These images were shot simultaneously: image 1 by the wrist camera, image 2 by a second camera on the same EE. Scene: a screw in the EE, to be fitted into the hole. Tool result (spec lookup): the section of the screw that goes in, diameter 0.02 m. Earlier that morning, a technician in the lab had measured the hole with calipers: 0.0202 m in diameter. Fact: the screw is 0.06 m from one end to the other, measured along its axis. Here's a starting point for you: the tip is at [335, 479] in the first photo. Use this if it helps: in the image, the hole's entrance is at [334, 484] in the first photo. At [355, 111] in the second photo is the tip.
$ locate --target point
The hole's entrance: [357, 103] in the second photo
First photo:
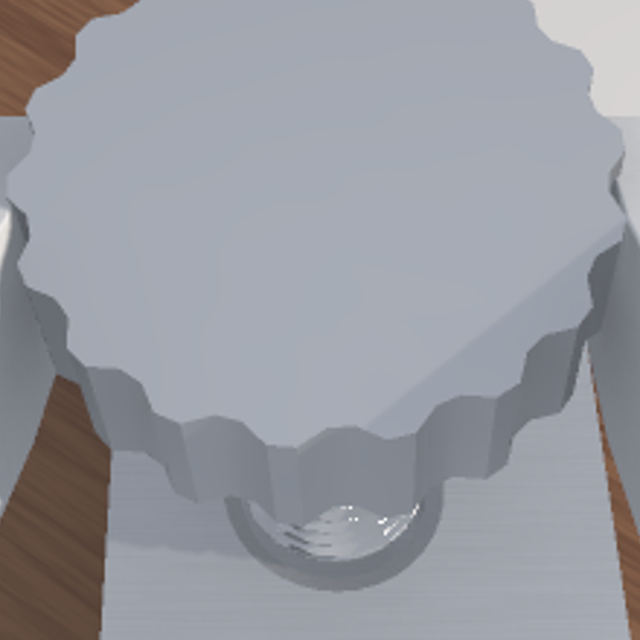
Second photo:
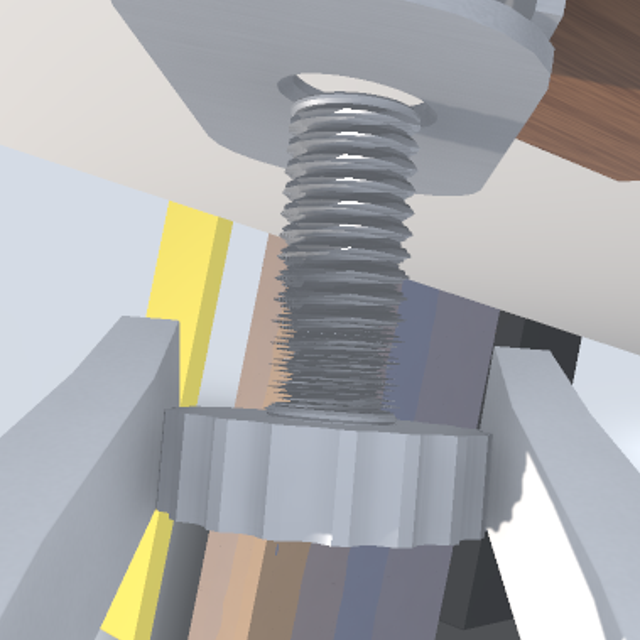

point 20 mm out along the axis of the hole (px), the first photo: [353, 396]
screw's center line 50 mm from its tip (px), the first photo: [322, 230]
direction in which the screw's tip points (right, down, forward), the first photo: [0.00, 0.58, 0.81]
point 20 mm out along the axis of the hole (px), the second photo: [331, 235]
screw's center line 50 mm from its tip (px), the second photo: [328, 448]
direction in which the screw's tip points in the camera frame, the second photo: [0.08, -1.00, 0.03]
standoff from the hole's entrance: 1 mm
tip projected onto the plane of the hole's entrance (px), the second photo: [357, 103]
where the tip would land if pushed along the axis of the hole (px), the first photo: [334, 484]
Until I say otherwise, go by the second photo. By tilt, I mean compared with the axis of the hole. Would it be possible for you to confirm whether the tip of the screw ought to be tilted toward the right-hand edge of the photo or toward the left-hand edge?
It ought to be tilted toward the right-hand edge.
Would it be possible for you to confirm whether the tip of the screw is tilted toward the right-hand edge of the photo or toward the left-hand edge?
It is tilted toward the left-hand edge.
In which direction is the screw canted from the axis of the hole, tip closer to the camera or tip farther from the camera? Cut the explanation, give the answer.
farther
